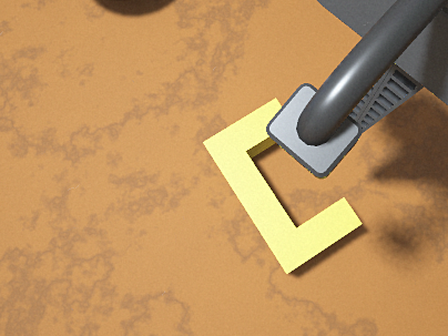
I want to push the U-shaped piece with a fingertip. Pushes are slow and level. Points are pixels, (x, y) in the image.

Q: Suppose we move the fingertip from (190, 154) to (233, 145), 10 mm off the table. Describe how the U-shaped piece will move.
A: It slides, and turns clockwise by about 20° (seen from above).
